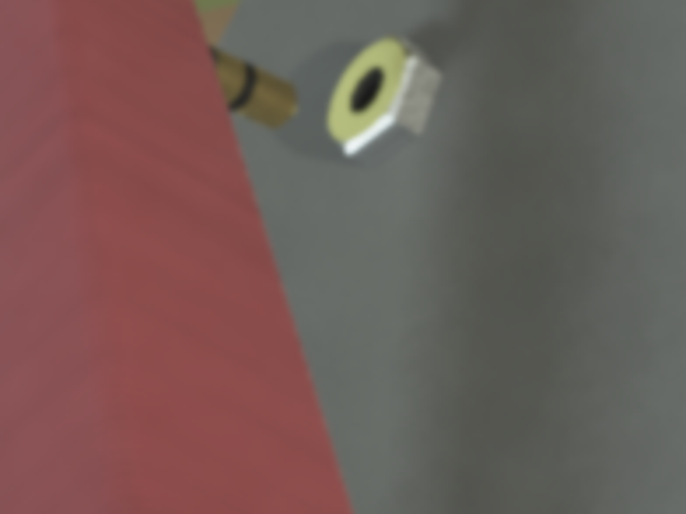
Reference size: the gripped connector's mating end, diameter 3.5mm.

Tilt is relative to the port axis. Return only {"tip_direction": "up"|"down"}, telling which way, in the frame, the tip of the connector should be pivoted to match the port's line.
{"tip_direction": "down"}
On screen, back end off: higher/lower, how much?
Lower, 5°
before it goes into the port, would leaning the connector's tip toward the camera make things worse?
no
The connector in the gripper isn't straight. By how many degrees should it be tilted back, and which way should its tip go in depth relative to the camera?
9°, tip toward the camera
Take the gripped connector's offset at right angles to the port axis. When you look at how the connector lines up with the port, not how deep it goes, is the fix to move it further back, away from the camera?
Yes
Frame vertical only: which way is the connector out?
Toward the bottom
